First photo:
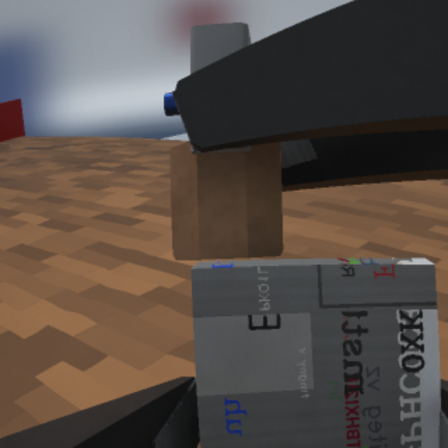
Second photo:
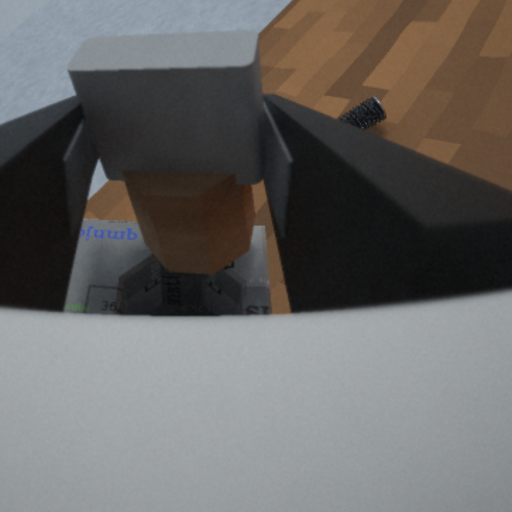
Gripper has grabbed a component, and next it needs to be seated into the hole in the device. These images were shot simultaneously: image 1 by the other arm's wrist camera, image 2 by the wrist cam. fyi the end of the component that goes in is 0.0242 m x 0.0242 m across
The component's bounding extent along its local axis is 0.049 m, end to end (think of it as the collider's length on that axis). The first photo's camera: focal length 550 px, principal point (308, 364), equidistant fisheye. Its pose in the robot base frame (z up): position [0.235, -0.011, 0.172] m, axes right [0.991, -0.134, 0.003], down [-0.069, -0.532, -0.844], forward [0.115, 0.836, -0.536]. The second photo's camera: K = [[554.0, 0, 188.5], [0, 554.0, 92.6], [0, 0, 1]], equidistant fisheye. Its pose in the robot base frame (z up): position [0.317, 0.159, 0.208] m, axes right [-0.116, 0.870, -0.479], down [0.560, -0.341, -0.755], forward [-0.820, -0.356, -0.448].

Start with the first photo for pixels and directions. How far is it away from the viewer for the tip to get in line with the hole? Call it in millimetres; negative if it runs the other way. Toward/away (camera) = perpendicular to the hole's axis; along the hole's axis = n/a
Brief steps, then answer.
The first photo: tip at (229, 257), hole at (301, 277)
The second photo: tip at (201, 233), hole at (181, 301)
Let g be the gap along the axis, d the offset away from the first photo's camera, and s the offset to the right in the first photo
s ≈ -15.8 mm
In the first photo it looks 5.5 mm out along the axis: 0.99 g - 0.11 d - 0.01 s = 5.5
In the second photo it looks 4.3 mm across the axis (right is positive): 0.99 d - 0.16 s = 4.3
Solving: g = 5.6 mm, d = 1.8 mm
Final answer: -1.8

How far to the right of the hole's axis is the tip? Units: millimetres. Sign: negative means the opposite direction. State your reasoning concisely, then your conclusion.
Tip at (229, 257), hole at (301, 277)
Gap along the axis ≈ 5.6 mm
Pushed straight in, it lands at (230, 281)
Its miss has a component of 70.6 px to the left
Scale that way ≈ 4.46 px/mm
Offset = 70.6 / 4.46 = 15.8 mm
Final answer: -15.8

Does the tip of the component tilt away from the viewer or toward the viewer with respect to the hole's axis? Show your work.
Tip at (229, 257)
30 mm back along its center line: (226, 127)
If it were straight, that would be at (226, 134)
The difference has a component of 8.3 px toward the viewer
At about 1.59 px/mm, that's 8.3 / 1.59 = 5.2 mm
Its back end leans asin(5.2 / 30) = 10° that way, so its tip points away from the viewer
Final answer: away
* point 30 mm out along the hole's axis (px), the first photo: (295, 150)
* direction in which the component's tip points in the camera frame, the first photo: [0.02, 0.98, 0.22]
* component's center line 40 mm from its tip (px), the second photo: (170, 91)
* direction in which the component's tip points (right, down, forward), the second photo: [0.16, 0.81, 0.56]
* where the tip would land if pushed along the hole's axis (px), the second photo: (200, 248)

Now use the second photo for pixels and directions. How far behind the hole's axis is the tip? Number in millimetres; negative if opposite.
15.4

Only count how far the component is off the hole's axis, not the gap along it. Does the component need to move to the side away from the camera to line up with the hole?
No
